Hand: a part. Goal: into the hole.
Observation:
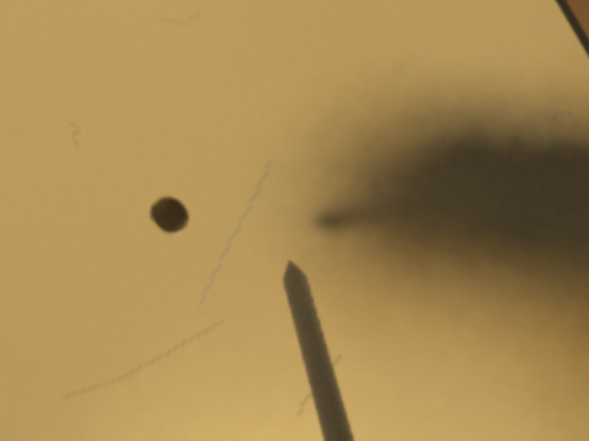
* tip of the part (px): (289, 261)
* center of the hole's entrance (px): (169, 216)
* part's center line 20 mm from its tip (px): (330, 411)
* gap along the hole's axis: 5 mm
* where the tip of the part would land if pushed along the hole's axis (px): (300, 242)
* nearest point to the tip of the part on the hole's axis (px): (154, 233)
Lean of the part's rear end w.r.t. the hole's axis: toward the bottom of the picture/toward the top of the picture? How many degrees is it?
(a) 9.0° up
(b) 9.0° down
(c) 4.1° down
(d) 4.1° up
b
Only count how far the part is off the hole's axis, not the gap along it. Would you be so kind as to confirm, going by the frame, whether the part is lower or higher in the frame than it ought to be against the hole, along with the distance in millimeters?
Lower, 1 mm
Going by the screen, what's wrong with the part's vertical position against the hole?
It's low
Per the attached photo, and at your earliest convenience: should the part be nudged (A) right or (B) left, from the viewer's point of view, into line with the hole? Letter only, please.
B
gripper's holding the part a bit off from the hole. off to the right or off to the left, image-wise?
to the right
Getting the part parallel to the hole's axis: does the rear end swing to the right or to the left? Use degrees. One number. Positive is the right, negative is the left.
-18.5
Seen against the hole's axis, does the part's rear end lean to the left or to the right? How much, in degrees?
right, 18.5°
